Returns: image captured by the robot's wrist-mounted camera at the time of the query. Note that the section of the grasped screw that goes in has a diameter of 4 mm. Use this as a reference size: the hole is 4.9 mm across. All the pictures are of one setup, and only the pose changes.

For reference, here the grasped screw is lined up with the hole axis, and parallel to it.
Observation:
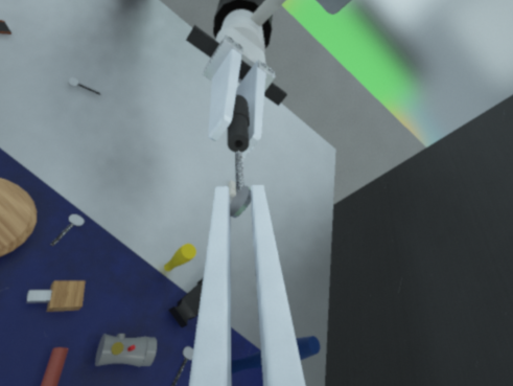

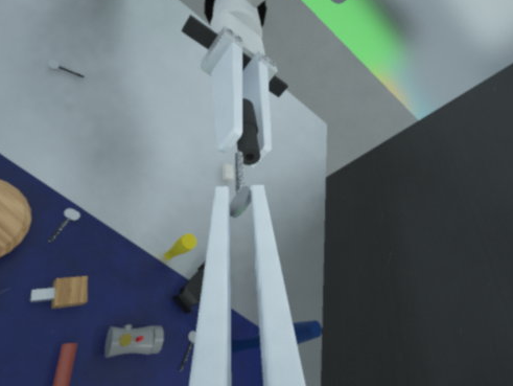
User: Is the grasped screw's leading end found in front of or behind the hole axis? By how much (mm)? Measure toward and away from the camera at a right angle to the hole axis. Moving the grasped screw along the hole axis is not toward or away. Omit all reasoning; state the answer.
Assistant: in front, 3.2 mm
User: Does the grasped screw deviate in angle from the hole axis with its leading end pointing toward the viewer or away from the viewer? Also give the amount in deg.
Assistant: away, 6 degrees
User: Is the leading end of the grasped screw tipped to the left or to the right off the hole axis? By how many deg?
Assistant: right, 2 degrees
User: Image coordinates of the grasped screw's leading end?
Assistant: x=238, y=154
